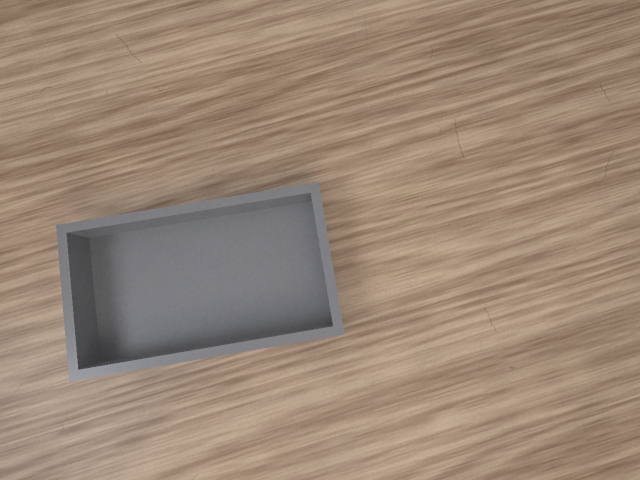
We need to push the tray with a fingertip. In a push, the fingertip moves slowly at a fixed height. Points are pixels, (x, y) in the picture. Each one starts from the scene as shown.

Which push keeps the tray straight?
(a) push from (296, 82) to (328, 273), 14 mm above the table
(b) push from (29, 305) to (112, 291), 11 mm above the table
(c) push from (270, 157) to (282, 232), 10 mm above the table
(b)

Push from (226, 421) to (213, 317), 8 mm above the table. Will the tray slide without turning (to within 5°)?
Yes.

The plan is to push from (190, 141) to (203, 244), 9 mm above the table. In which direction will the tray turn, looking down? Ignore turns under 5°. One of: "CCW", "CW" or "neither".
neither

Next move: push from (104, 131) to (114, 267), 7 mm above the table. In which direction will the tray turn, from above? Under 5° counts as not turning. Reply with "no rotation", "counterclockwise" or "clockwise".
counterclockwise

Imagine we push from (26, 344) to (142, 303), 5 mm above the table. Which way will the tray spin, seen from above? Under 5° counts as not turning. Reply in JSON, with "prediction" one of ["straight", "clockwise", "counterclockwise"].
{"prediction": "straight"}

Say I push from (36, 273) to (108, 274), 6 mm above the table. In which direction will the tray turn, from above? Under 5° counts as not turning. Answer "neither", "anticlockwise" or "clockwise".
neither
